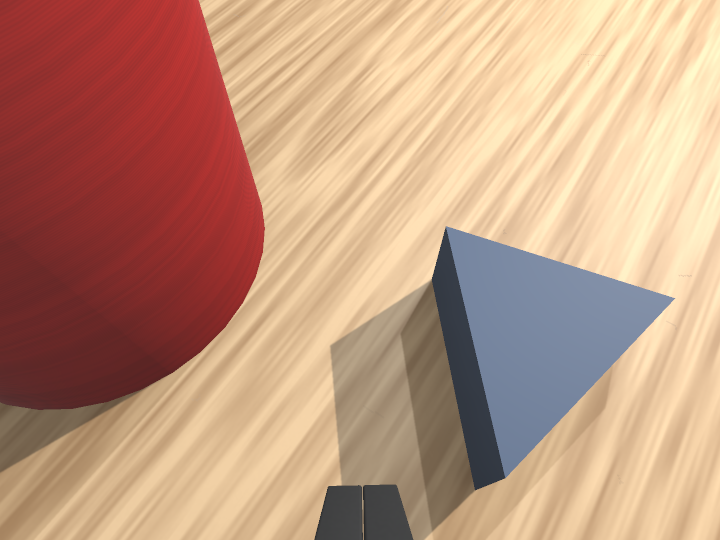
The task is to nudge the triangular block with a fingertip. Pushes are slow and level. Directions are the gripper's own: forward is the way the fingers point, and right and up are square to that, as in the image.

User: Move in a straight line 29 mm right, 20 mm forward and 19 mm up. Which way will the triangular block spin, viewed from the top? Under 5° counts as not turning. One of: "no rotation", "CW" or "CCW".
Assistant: CCW
